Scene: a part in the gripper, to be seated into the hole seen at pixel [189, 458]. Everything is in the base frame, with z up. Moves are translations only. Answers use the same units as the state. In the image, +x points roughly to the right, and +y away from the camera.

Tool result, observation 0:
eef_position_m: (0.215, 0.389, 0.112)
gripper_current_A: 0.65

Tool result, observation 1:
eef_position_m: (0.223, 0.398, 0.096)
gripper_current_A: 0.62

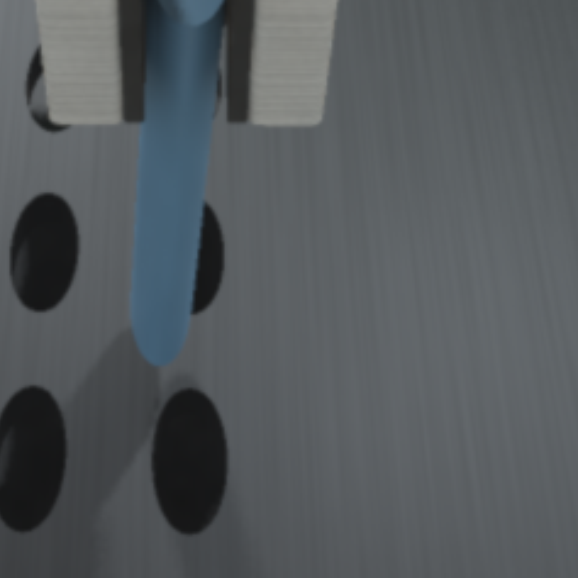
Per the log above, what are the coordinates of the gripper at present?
(0.223, 0.398, 0.096)

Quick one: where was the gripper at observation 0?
(0.215, 0.389, 0.112)

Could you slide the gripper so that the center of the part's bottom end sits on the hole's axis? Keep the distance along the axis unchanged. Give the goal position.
(0.227, 0.383, 0.096)
